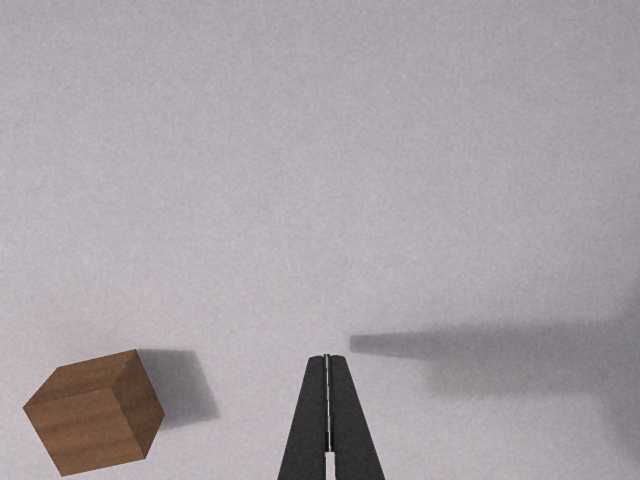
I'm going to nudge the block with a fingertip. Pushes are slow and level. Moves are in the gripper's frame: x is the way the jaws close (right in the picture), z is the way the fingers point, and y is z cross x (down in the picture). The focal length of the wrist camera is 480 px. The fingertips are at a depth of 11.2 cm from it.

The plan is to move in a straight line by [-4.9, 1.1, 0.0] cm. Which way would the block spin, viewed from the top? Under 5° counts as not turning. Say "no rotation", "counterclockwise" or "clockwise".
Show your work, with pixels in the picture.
The push goes from [327, 362] to [127, 406].
In the picture, it goes mostly left.
The center of mass is at [99, 411].
The push's line passes through the center of mass.
Pushing left, through the center of mass, slides it with almost no turn.
Answer: no rotation

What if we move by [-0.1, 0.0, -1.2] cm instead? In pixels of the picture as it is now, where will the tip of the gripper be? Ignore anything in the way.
[321, 395]

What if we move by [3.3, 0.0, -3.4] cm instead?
[529, 474]
